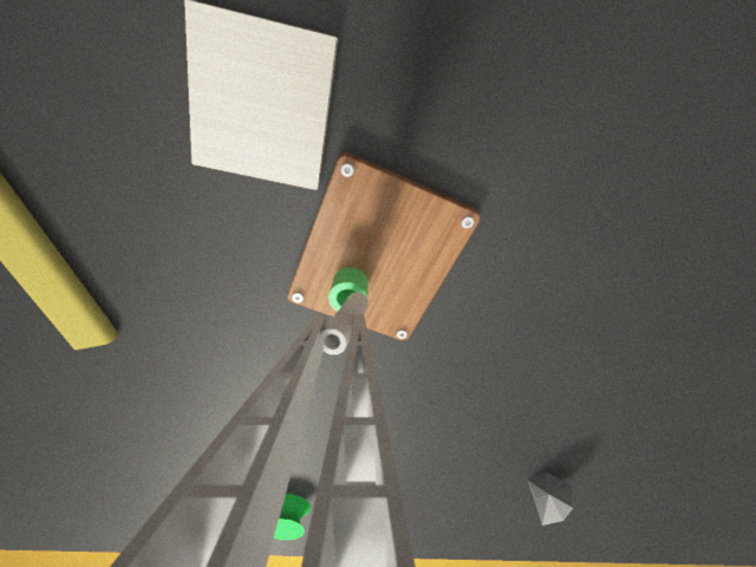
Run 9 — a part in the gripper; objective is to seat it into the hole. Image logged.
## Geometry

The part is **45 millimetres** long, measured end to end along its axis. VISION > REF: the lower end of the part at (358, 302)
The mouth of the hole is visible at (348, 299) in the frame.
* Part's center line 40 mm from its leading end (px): (335, 336)
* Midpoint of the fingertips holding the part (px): (341, 324)
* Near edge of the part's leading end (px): (359, 292)
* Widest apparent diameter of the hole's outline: 24 px
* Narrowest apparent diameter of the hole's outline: 20 px
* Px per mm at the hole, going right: 2.0
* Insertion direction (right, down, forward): [0.00, -0.51, 0.86]
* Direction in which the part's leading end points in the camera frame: [0.14, -0.26, 0.95]
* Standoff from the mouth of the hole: 4.0 mm
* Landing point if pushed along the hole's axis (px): (358, 297)

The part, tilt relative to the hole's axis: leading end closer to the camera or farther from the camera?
Farther

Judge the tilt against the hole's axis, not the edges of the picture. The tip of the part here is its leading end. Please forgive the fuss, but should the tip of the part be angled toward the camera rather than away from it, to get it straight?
Yes

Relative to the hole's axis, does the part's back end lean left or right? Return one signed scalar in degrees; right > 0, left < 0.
-10

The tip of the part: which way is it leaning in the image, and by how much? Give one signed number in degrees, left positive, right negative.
-10°

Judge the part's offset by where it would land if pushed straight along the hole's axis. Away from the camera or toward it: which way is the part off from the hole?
toward

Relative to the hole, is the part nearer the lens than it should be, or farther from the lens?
Nearer
